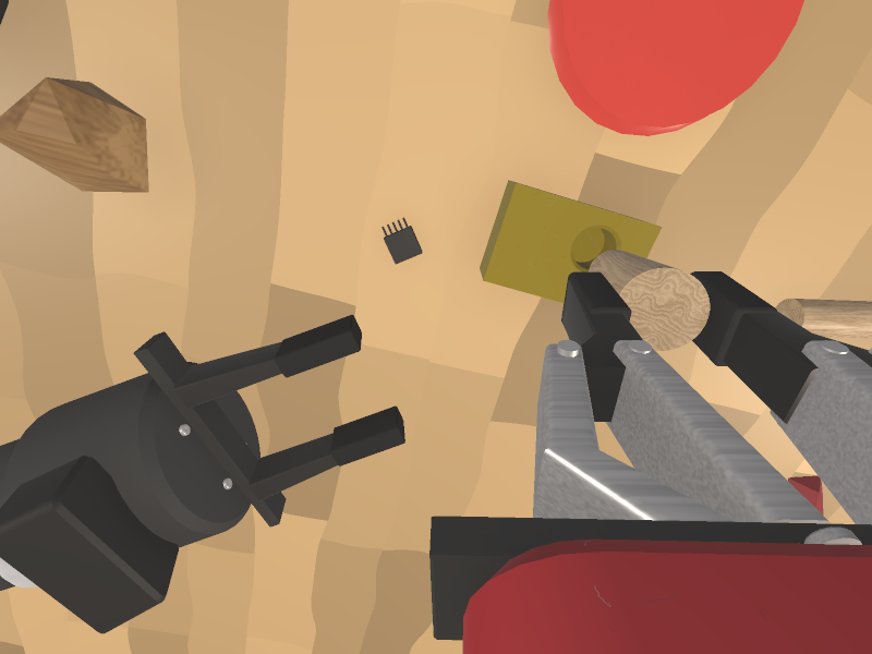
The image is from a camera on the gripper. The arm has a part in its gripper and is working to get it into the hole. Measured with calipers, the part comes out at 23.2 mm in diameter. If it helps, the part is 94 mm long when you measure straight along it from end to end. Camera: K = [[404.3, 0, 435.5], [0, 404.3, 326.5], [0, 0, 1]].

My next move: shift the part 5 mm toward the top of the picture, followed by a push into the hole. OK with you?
Not yet. Swing the part's tail end 14° to the right and 9° toward the bottom of the picture, pivoting on its leading end. Then make that move, and guide it straight in.
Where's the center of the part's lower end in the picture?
[613, 273]
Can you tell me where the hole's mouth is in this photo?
[595, 250]
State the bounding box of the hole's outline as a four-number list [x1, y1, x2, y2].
[574, 228, 617, 270]
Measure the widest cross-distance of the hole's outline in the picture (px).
46 px
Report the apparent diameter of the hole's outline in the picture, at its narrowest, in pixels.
39 px
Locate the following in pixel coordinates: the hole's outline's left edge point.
[574, 250]
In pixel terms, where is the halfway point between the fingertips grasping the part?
[639, 298]
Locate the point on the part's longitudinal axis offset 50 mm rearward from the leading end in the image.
[631, 287]
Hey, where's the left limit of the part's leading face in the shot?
[588, 272]
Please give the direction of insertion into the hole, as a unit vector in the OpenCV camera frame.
[0.03, -0.39, 0.92]
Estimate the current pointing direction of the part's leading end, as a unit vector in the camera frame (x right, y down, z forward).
[0.27, -0.23, 0.93]
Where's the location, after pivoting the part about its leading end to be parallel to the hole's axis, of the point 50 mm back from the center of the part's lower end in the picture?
[663, 309]
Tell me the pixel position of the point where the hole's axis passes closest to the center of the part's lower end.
[616, 262]
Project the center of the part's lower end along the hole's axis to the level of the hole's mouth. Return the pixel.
[593, 259]
